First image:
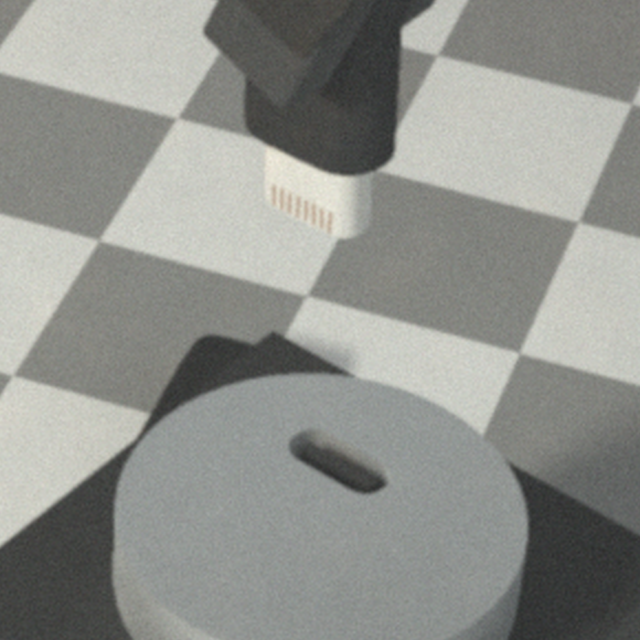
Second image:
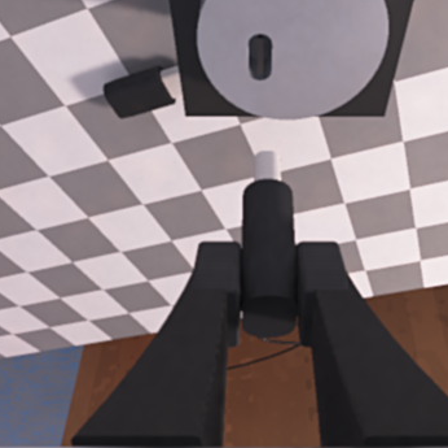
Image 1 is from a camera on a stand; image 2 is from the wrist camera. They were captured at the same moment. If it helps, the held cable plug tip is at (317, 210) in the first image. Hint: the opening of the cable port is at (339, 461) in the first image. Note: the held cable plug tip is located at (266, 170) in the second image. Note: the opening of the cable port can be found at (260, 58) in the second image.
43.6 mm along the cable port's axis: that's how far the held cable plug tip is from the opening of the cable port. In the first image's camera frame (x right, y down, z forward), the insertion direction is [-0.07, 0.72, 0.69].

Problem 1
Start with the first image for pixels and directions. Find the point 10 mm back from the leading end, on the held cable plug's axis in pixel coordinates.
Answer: (319, 149)

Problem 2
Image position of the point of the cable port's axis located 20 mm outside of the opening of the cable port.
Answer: (348, 356)

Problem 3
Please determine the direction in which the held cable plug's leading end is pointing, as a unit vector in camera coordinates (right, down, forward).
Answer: [-0.04, 0.74, 0.67]

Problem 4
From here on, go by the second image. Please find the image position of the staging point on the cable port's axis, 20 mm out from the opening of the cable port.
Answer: (260, 97)

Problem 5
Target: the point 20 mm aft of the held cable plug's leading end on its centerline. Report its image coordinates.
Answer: (267, 230)

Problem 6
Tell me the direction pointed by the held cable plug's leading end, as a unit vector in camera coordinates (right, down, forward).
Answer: [0.00, -0.81, 0.59]

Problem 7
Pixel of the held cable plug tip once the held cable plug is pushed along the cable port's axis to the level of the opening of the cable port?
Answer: (264, 74)

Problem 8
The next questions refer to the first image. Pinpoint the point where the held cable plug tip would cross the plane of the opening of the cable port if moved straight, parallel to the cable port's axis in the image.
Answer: (299, 447)

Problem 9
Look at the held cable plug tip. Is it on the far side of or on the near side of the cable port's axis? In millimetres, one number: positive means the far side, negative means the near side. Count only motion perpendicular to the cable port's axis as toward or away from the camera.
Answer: +2.1

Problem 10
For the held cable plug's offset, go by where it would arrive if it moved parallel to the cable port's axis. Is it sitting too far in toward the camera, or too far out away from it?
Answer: Too far out away from it

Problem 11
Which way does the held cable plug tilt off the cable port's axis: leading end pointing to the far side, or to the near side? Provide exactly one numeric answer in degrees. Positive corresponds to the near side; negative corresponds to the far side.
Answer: +1

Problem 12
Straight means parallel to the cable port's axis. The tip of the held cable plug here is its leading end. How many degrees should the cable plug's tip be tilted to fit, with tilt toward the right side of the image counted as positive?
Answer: -2°

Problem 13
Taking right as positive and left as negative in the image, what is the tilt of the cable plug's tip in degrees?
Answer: 2°

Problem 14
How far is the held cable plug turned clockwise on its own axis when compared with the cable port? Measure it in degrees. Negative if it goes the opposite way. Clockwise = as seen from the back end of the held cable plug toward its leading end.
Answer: 0

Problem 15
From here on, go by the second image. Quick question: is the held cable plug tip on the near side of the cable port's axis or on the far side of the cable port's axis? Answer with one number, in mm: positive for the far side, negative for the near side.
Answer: +6.1

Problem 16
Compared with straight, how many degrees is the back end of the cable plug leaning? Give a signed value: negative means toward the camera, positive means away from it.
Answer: +2°

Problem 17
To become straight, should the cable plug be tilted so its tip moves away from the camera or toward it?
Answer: It should be tilted so its tip moves away from the camera.
